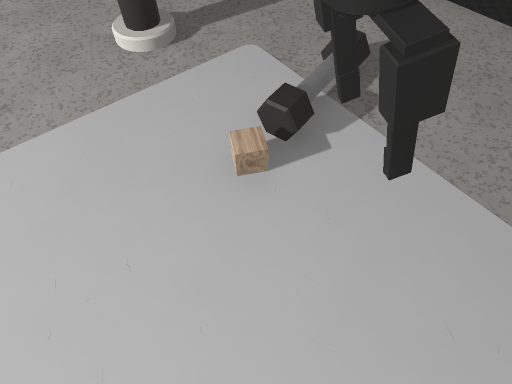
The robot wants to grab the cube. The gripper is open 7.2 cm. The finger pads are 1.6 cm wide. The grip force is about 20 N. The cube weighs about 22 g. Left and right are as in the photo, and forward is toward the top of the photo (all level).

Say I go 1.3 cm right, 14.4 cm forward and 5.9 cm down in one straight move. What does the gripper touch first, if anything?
Nothing
